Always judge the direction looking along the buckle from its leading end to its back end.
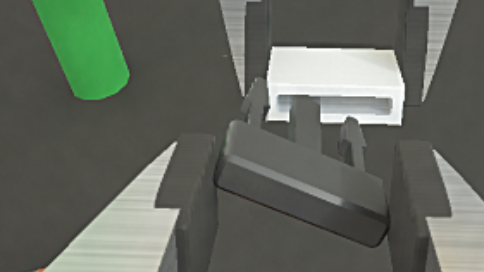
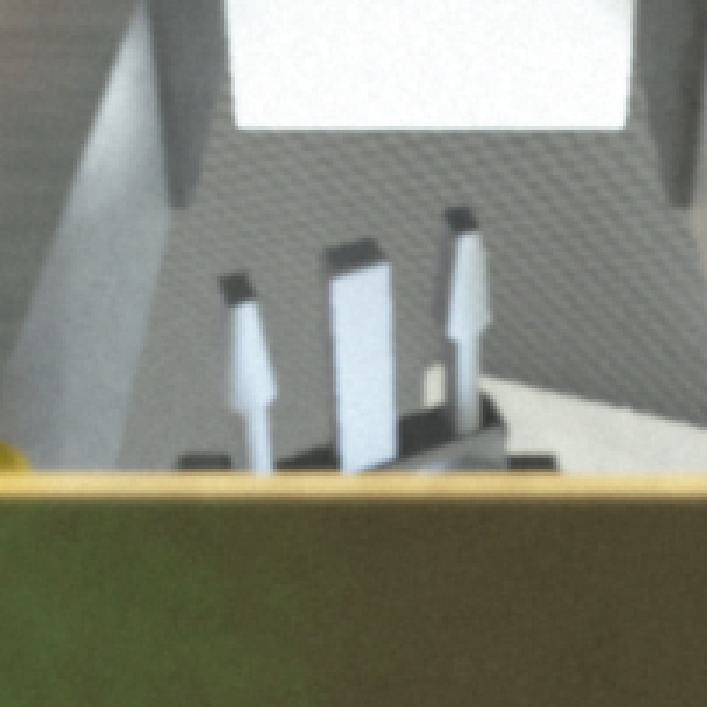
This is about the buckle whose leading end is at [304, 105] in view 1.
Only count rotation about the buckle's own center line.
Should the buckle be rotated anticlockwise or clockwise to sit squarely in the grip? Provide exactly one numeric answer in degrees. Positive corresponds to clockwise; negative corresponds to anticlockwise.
23

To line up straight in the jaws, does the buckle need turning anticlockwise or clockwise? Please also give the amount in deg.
Clockwise, 23 degrees
